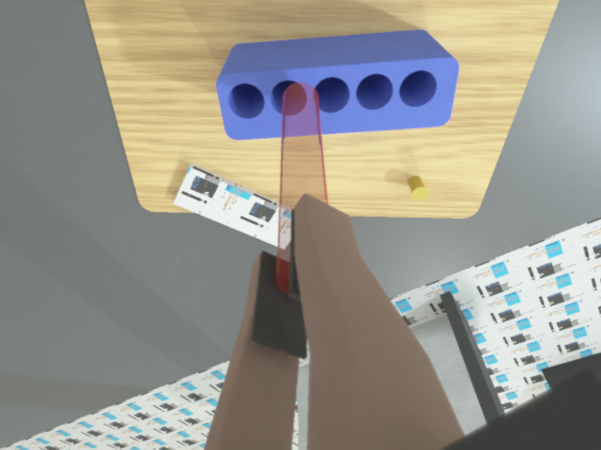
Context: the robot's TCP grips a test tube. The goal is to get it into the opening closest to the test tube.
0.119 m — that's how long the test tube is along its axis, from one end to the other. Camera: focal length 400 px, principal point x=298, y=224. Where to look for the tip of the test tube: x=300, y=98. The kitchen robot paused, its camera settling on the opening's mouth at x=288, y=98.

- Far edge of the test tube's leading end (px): x=299, y=112
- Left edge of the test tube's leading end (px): x=284, y=97
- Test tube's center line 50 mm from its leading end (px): x=302, y=152
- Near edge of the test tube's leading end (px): x=300, y=83
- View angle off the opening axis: 21°
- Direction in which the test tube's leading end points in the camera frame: [-0.01, -0.70, 0.72]
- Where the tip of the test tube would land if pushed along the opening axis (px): x=300, y=89

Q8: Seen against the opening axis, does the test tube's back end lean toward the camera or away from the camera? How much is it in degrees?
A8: Away, 6°

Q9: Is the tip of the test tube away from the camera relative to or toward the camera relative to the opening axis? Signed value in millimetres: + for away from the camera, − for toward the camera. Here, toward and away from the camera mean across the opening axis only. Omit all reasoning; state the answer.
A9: -5.2
